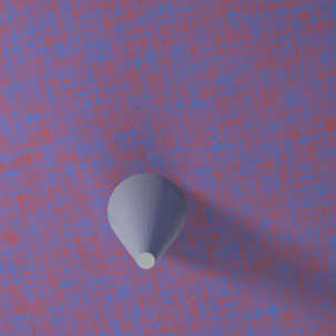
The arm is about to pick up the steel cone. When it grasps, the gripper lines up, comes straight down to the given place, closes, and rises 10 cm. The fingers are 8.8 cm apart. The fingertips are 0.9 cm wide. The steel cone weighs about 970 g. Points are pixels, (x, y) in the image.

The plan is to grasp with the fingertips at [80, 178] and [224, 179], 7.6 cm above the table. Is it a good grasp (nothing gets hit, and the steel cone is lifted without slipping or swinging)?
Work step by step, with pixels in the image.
Way in: clear.
Between the pads: nothing. They close 2.5 cm to the side of it.
Answer: No.
